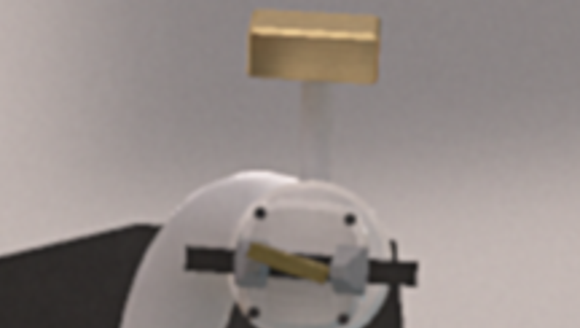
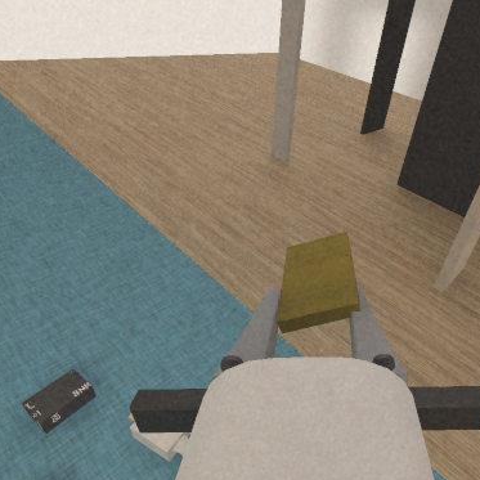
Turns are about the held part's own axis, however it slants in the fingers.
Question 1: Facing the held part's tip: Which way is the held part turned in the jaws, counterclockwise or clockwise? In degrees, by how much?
clockwise, 15°
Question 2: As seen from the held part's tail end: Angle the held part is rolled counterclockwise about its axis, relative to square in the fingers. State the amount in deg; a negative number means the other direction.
15
